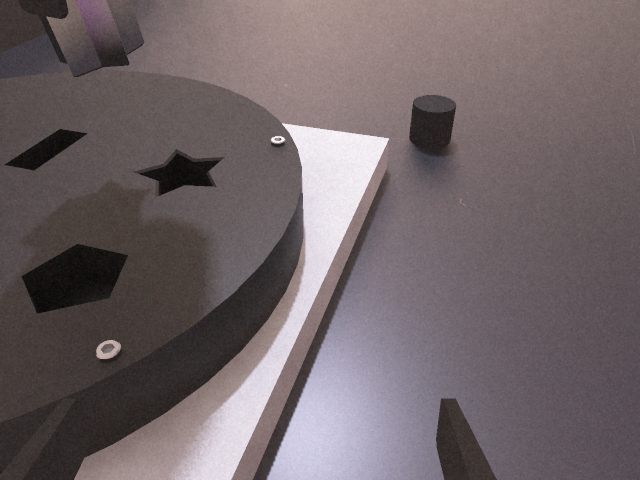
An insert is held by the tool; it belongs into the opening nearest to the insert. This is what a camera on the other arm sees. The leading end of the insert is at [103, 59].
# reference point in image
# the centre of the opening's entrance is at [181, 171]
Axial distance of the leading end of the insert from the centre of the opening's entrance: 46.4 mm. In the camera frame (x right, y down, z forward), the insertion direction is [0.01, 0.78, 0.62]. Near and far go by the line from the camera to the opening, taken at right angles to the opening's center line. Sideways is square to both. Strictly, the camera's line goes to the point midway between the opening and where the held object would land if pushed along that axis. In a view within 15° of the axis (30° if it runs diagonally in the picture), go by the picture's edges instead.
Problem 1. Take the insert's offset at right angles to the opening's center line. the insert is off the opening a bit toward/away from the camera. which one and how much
away, 10.6 mm
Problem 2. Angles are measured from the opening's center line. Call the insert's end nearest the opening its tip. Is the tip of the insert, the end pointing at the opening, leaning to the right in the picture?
Yes
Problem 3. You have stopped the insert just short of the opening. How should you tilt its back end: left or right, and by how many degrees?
Right, 7°
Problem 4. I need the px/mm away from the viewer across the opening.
1.2
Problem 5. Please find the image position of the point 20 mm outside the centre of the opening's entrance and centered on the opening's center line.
[172, 128]
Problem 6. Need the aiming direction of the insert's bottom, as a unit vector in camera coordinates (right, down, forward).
[0.12, 0.74, 0.66]
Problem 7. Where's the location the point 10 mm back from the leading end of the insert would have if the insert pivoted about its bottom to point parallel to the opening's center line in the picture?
[96, 31]
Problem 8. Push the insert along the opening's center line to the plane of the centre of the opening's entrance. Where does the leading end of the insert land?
[132, 167]
